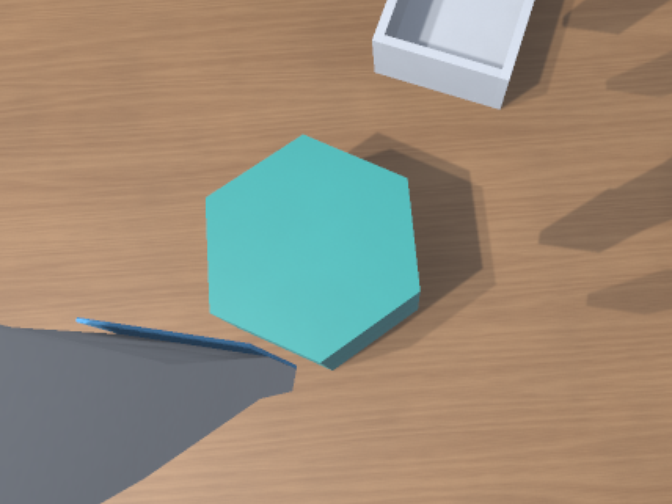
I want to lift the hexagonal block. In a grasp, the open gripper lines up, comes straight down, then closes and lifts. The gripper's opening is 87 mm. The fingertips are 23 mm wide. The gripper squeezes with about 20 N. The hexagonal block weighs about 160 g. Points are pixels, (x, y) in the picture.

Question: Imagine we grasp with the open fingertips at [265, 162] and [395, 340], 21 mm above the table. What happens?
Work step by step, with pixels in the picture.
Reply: Way in: clear.
The fingers overlap it by 16 mm from their tips.
Width at the pads: 72 mm
Once gripped, the pads press on it head-on.
Weight: about 160 g
Center of mass: [318, 257], 5 mm horizontally from the middle of where it's gripped
The pads can hold that.
Answer: It's held firmly, and lifts cleanly.
